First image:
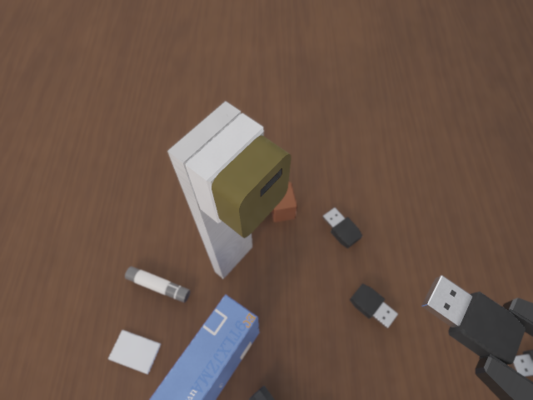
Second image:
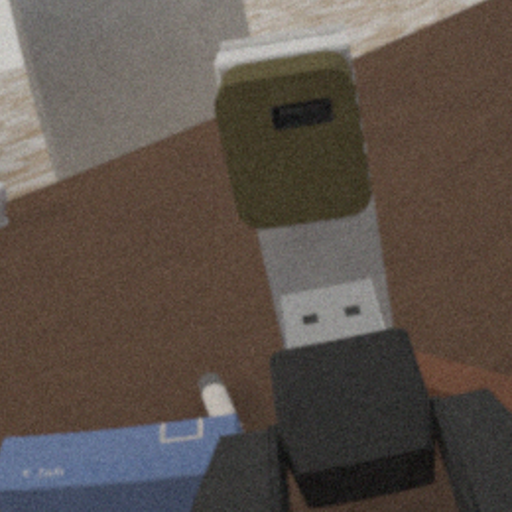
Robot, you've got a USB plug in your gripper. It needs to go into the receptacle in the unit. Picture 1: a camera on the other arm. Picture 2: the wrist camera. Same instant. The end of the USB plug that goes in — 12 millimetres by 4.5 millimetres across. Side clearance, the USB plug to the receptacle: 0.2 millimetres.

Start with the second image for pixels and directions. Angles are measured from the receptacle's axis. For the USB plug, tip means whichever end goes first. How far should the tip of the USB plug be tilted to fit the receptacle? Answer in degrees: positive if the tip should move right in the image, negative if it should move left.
+6°
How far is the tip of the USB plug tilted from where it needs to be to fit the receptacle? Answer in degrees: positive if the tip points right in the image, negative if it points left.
-6°
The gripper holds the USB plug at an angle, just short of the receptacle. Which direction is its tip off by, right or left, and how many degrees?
Left, 6 degrees
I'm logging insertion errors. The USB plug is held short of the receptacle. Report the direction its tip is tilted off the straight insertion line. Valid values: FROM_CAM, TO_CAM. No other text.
TO_CAM
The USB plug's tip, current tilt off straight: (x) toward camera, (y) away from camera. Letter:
x
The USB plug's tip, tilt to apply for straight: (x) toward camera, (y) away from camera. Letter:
y
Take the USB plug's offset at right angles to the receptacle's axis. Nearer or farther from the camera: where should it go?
nearer
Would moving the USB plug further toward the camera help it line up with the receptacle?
Yes
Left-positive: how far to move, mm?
2.9 mm
